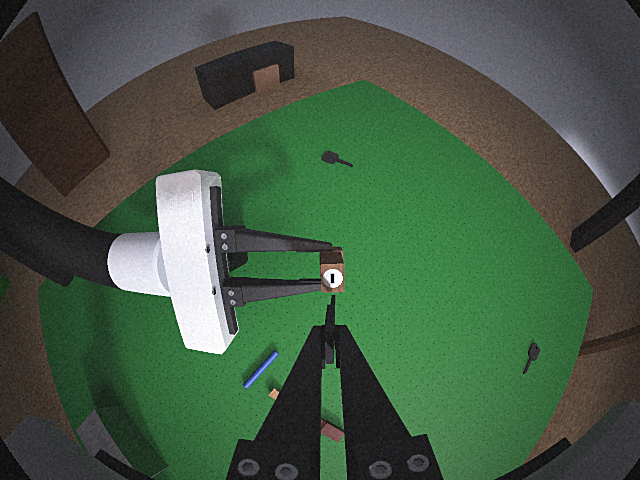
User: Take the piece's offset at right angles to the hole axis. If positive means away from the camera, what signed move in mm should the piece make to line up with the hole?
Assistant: -11 mm
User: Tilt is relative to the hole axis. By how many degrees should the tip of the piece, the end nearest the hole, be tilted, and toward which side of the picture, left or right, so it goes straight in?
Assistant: 4° to the left
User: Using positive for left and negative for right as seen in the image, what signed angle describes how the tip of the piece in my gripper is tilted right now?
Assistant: -4°
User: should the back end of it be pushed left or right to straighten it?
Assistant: right
